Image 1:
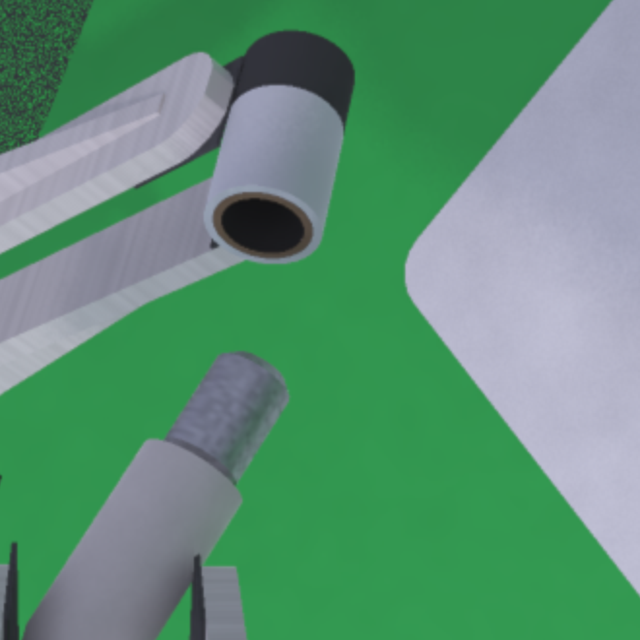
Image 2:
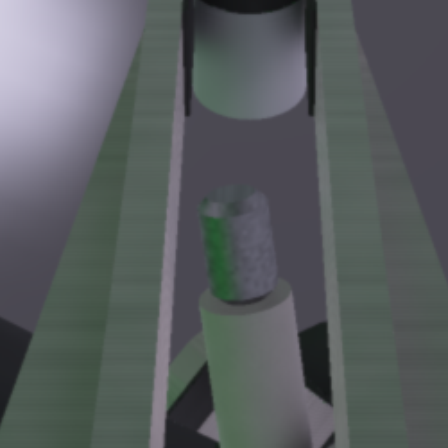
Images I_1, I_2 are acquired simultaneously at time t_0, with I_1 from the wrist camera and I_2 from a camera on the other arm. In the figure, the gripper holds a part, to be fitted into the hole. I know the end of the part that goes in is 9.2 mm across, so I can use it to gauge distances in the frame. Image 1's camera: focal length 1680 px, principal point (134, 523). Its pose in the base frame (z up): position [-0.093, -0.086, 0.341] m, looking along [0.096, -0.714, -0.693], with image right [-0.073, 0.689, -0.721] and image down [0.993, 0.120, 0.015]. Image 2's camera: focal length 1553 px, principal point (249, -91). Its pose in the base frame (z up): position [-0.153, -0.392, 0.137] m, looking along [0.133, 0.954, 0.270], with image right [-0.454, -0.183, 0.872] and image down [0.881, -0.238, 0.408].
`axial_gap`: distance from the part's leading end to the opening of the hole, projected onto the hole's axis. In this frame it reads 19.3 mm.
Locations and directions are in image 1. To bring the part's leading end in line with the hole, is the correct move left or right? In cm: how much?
left, 0.32 cm
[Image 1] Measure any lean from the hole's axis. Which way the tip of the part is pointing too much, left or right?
It points too much to the right.
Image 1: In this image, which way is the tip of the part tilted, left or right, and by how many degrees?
Right, 19 degrees
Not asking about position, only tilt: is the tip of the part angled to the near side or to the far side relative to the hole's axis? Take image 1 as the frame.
near side
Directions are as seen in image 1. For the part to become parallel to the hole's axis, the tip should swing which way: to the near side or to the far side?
far side
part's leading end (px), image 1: (259, 369)
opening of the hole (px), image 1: (262, 225)
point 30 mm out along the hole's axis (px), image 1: (210, 446)
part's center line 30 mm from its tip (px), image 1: (113, 597)
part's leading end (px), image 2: (230, 193)
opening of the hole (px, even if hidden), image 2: (249, 84)
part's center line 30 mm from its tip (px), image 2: (260, 407)
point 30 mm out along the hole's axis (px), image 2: (249, 267)
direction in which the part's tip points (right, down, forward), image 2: [-0.13, -0.98, -0.18]
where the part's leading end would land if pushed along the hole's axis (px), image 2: (229, 73)
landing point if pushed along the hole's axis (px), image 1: (290, 231)
